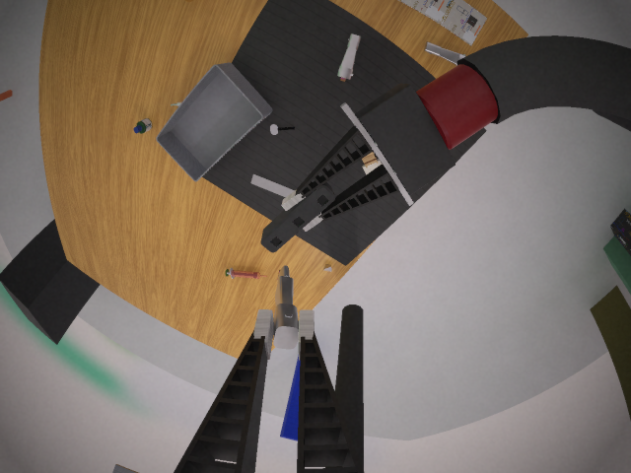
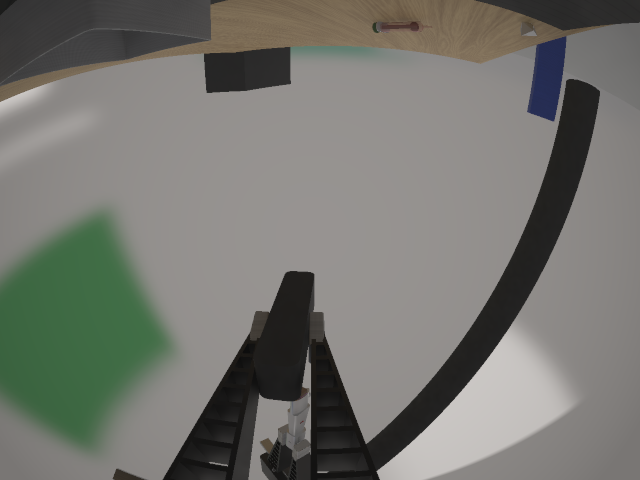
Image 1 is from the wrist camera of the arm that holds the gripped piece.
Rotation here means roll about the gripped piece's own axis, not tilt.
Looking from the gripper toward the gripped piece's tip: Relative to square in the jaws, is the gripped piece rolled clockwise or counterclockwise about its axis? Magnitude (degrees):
13 degrees clockwise
